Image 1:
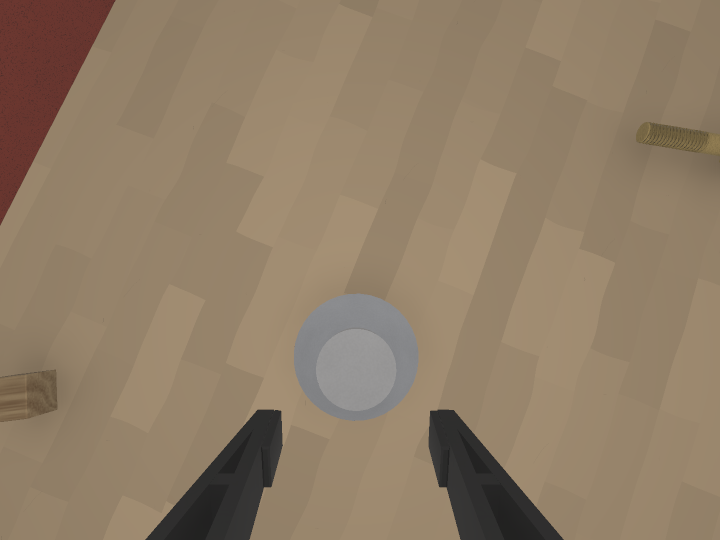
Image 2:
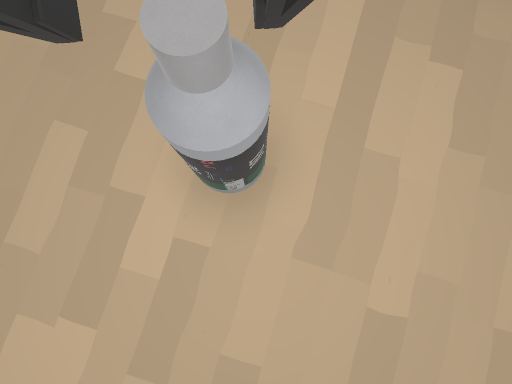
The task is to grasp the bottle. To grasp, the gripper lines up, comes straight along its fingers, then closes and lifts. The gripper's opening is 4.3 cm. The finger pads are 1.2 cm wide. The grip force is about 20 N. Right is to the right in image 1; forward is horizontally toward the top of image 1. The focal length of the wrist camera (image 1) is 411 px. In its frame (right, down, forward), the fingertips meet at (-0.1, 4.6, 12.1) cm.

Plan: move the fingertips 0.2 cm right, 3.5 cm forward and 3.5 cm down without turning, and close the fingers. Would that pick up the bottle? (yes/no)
no
